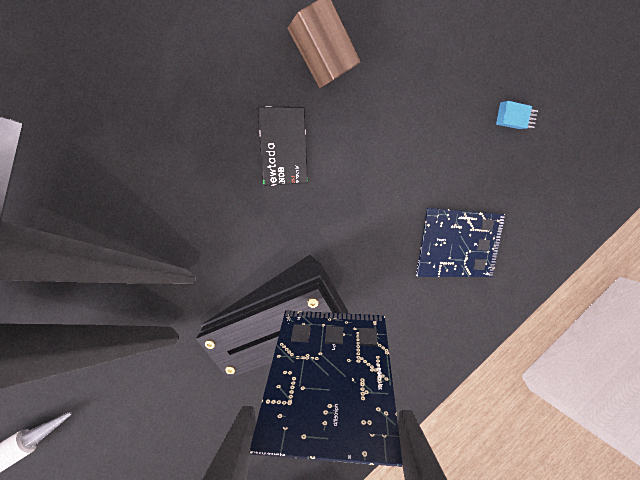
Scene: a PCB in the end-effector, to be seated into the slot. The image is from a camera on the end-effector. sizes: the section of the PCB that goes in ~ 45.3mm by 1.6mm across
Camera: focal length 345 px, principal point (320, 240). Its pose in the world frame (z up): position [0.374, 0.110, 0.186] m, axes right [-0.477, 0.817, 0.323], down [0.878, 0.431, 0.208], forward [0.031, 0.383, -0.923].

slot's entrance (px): (265, 338)
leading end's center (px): (334, 313)
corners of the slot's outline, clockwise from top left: (226, 351), (304, 320), (307, 325), (229, 355)
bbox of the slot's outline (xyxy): [226, 320, 307, 355]
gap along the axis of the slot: 8.7 mm
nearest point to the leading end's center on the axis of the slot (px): (262, 350)
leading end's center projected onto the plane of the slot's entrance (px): (334, 302)
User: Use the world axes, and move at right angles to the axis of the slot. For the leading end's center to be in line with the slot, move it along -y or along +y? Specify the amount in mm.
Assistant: 15.4 mm -y
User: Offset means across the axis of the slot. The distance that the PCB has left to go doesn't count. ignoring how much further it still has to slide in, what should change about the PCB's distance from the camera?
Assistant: make it farther
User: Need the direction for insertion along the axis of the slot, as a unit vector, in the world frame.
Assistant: [-0.36, 0.21, -0.91]
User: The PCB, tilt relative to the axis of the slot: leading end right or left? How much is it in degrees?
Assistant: 1° right
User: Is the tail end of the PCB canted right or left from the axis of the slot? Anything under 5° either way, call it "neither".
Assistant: neither
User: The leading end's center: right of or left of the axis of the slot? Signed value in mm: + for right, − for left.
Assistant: +30.6
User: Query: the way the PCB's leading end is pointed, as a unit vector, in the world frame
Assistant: [-0.44, 0.19, -0.88]
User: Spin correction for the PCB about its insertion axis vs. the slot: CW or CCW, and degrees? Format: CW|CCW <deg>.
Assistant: CCW 27
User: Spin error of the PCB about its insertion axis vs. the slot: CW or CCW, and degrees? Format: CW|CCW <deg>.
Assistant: CW 27
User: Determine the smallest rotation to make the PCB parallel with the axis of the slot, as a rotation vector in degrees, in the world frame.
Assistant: [1, -5, -1]
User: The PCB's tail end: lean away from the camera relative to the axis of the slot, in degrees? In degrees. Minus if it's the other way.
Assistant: +5
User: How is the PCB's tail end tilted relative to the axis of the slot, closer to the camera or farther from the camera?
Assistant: farther
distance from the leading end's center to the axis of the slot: 41.7 mm
